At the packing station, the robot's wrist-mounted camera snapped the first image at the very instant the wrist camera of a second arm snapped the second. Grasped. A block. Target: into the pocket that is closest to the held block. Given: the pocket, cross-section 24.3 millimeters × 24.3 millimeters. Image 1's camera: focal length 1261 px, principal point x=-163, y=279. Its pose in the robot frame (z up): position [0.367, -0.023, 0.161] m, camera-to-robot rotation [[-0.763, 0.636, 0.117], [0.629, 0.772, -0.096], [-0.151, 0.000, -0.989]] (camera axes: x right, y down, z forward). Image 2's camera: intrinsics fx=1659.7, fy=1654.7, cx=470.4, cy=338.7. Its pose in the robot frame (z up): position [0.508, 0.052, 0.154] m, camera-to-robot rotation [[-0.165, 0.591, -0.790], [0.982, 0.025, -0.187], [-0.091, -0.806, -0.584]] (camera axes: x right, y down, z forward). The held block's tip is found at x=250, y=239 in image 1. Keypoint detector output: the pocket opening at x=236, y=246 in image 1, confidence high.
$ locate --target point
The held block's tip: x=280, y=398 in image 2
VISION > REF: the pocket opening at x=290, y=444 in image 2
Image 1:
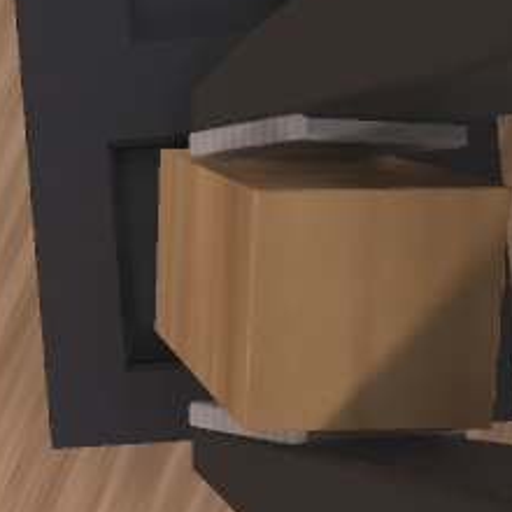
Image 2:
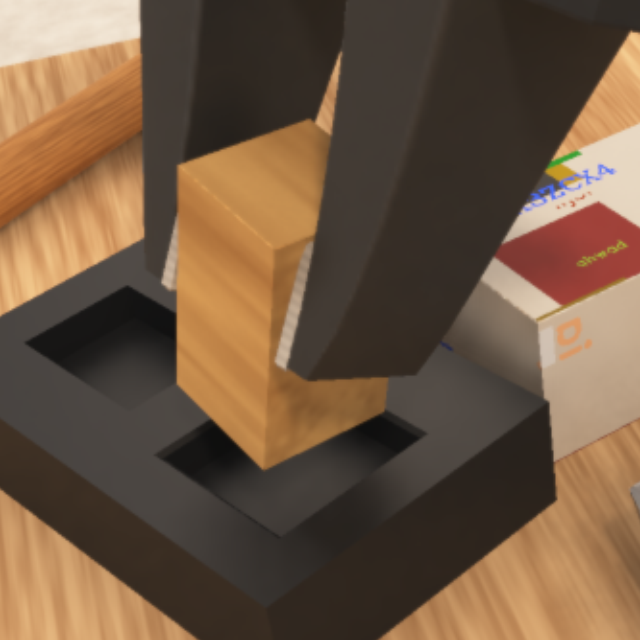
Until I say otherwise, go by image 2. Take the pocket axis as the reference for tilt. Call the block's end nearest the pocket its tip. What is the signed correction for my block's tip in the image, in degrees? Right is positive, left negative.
11°
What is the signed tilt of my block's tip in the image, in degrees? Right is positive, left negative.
-11°
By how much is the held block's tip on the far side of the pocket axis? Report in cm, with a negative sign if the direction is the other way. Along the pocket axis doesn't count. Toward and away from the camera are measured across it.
0.06
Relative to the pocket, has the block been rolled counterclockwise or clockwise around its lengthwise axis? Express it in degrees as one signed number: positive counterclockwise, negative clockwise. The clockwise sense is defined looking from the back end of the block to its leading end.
-5
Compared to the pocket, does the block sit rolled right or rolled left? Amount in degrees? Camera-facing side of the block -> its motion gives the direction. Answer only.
5 degrees left
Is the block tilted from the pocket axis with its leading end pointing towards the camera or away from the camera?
Away
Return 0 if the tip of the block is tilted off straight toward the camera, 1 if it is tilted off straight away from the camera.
1
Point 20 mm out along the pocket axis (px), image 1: x=271, y=241
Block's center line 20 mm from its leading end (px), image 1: x=313, y=275
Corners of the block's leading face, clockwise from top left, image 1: x=160, y=148, x=349, y=146, x=338, y=328, x=154, y=329
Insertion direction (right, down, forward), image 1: [0.15, 0.00, 0.99]
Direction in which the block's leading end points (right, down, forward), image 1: [0.04, -0.19, 0.98]
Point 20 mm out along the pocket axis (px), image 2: x=265, y=321
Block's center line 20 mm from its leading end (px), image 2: x=287, y=278
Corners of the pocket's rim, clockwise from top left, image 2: x=161, y=454, x=299, y=366, x=420, y=434, x=279, y=532
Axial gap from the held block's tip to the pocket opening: 0.72 cm
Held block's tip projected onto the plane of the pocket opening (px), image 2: x=289, y=441
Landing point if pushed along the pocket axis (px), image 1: x=239, y=241
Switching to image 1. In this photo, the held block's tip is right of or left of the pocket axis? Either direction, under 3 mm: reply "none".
none
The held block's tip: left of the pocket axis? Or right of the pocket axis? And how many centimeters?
0.03 cm right
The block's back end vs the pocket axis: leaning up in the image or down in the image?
Down
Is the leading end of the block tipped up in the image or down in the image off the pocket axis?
Up
